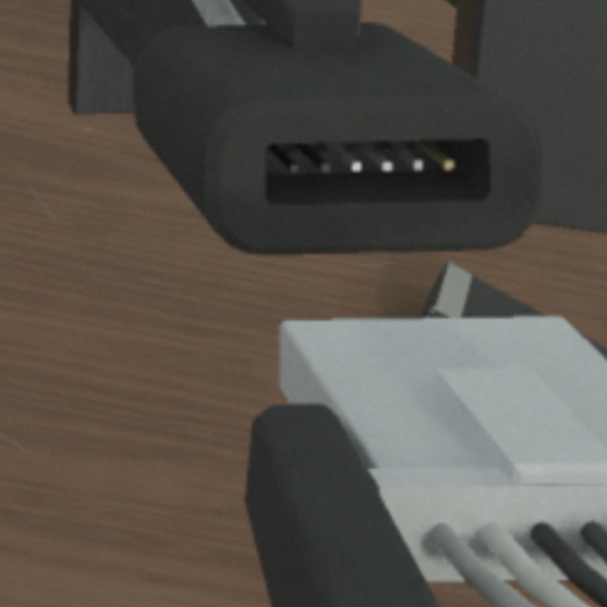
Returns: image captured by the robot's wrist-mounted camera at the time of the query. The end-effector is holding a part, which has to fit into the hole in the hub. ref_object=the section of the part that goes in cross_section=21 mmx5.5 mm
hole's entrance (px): x=377, y=172
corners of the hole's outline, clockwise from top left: x=265, y=143, x=490, y=138, x=490, y=200, x=265, y=205
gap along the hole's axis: 33.0 mm
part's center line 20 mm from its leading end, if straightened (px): x=561, y=503
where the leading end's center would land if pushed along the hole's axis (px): x=272, y=193

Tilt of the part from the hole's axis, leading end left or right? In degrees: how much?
right, 1°

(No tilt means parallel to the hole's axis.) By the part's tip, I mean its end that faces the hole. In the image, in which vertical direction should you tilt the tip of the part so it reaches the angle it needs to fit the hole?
Down

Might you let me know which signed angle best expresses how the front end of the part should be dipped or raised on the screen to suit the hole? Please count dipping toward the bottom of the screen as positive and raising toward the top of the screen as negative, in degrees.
+3°

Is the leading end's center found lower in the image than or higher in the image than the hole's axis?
lower

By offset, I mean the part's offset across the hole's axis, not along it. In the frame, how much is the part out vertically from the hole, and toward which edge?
2.1 mm, toward the bottom edge
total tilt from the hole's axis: 3°
